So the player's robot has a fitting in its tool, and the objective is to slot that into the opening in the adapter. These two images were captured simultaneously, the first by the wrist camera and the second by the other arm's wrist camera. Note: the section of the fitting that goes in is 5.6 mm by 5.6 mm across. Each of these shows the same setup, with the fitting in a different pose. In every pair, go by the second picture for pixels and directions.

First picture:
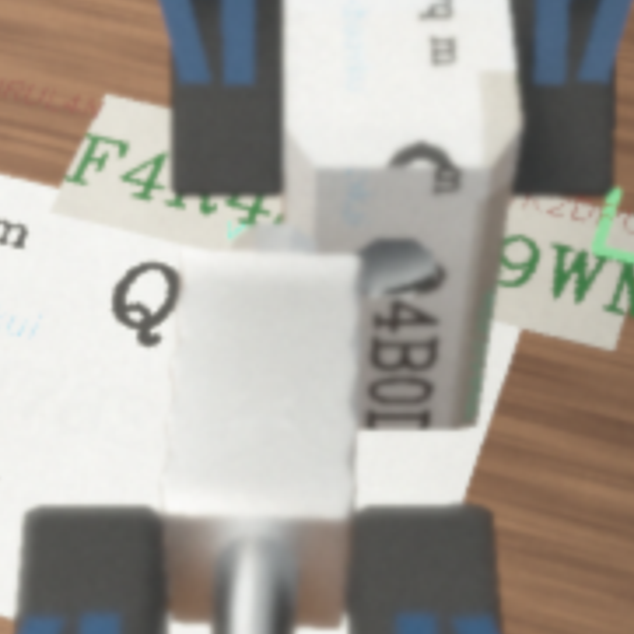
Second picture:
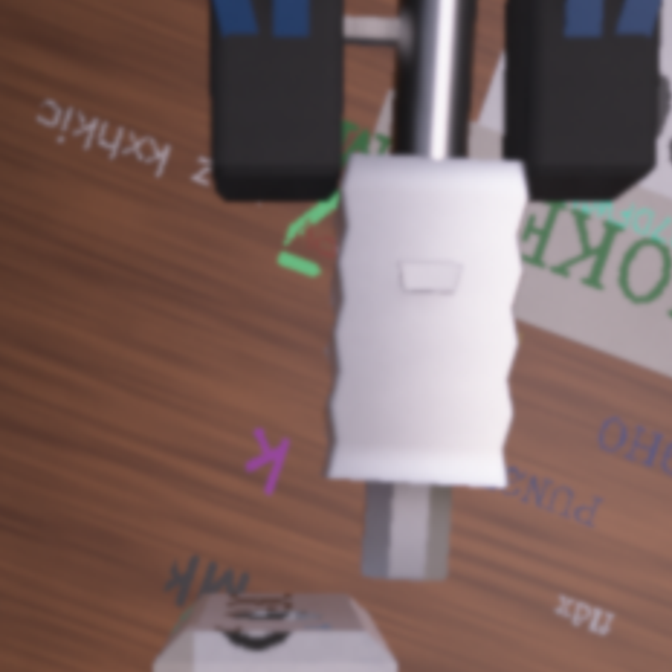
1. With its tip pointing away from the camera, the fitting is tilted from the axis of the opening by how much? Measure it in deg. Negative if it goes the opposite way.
-1
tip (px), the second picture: [402, 577]
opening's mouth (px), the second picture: [277, 615]

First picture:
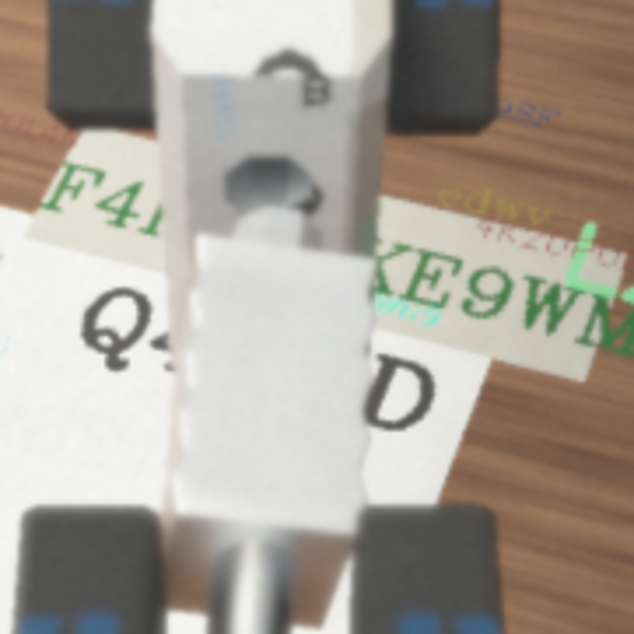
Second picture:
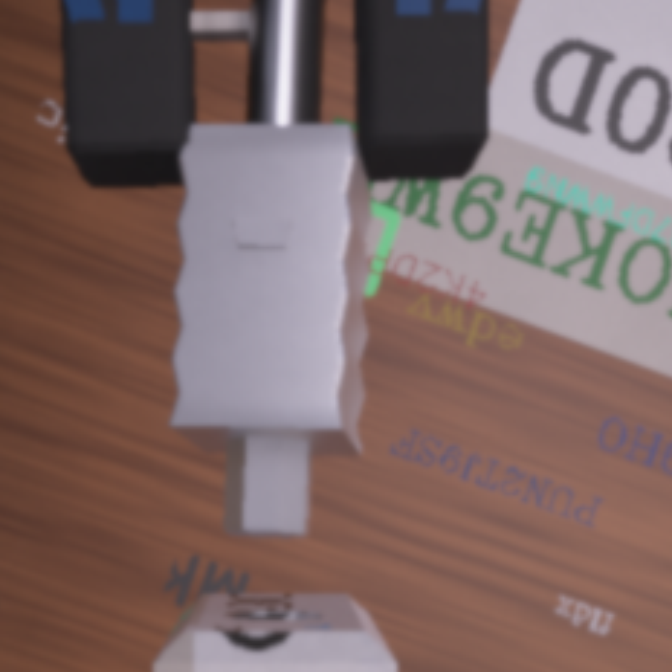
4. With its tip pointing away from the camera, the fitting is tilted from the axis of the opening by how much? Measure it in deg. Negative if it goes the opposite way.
-7
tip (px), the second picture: [266, 534]
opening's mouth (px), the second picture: [277, 615]
